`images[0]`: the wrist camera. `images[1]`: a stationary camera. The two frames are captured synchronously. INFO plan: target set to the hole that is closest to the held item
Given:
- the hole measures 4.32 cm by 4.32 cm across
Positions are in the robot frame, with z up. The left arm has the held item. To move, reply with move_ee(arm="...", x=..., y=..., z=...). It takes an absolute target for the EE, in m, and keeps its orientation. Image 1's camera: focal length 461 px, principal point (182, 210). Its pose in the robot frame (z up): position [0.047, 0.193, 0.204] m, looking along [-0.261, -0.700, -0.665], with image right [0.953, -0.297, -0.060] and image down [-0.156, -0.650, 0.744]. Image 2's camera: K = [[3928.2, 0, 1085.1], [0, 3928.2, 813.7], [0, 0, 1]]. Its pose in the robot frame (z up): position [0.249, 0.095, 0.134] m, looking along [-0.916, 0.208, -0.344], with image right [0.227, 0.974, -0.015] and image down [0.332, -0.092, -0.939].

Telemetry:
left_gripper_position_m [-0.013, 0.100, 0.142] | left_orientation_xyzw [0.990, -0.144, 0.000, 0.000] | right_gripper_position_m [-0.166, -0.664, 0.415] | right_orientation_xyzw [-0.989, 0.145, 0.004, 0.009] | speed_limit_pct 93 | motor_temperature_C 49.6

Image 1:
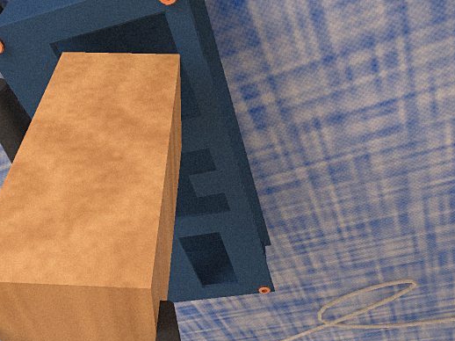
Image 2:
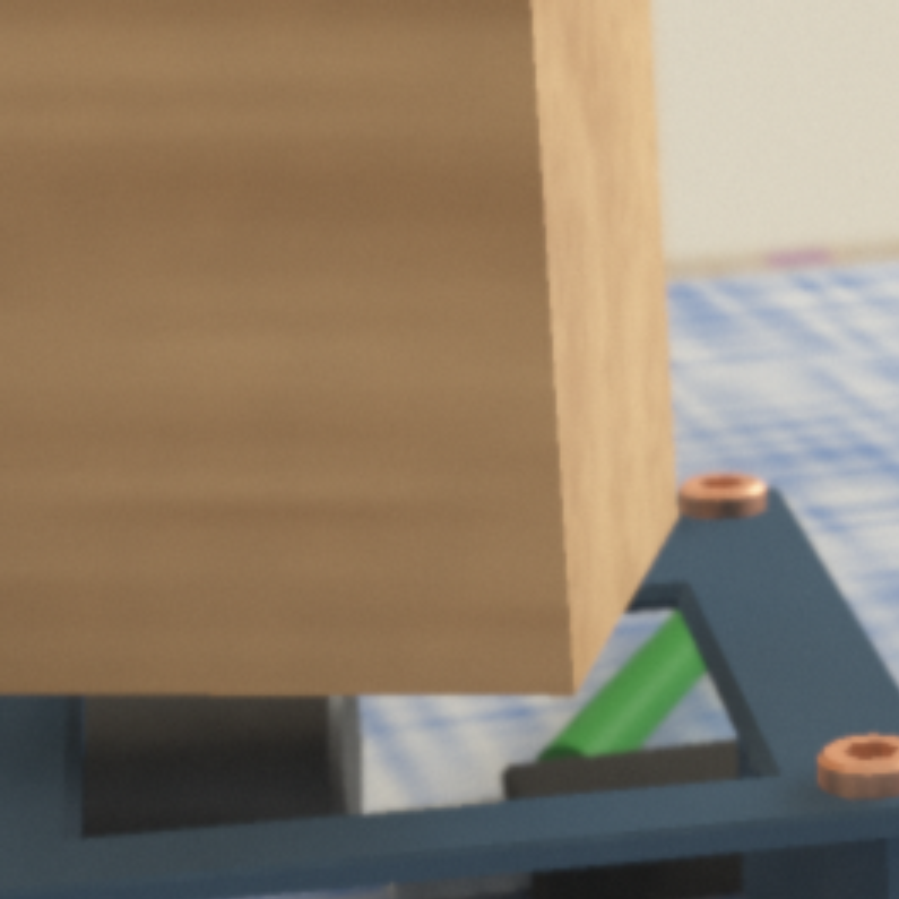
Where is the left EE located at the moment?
[-0.013, 0.100, 0.142]
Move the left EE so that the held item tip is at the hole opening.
move_ee(arm="left", x=-0.011, y=0.104, z=0.135)
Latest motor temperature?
49.6 C
